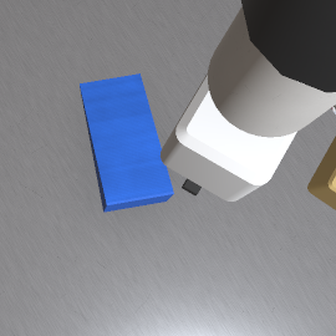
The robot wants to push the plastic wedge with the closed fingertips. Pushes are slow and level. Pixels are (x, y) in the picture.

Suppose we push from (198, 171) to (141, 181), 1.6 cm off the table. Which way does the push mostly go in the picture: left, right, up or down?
left

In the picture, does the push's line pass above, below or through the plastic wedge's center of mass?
Below it

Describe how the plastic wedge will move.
It slides, and turns clockwise by about 20° (seen from above).
